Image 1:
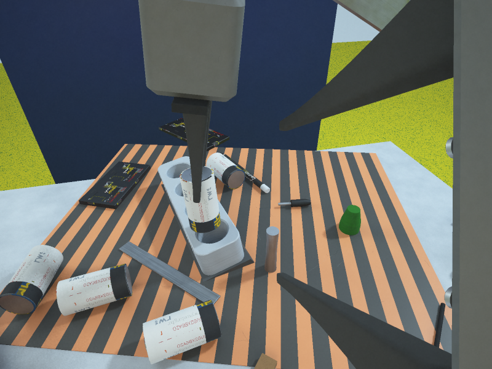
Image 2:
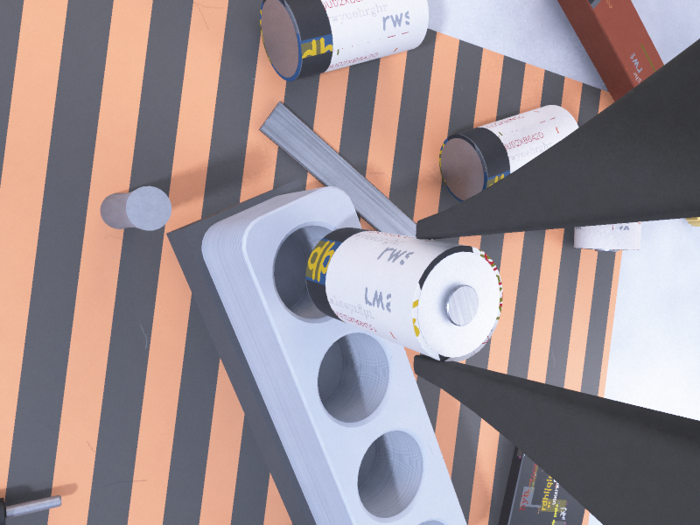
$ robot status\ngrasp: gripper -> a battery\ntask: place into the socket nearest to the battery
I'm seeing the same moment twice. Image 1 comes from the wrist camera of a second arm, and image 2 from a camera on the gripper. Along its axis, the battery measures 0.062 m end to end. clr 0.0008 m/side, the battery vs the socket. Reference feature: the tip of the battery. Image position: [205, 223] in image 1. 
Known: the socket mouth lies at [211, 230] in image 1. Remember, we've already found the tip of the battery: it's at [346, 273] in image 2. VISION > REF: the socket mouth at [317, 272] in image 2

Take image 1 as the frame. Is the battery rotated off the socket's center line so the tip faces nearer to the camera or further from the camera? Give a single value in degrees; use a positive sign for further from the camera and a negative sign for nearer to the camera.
-6
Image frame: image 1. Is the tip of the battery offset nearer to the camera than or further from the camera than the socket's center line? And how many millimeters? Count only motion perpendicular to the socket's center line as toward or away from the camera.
Further, 2 mm
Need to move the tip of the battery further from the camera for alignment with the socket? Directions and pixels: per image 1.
No
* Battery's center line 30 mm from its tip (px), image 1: [201, 200]
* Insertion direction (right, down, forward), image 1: [0.14, 0.77, 0.63]
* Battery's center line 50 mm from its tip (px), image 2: [435, 297]
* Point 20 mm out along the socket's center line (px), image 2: [349, 272]
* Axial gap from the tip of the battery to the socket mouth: 12 mm
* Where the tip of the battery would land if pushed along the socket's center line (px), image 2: [327, 272]
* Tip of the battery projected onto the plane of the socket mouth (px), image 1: [207, 230]
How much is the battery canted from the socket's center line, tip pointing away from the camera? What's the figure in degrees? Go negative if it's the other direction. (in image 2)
+4
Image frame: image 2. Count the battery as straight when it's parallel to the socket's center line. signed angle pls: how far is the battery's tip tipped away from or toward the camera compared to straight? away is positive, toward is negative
+4°
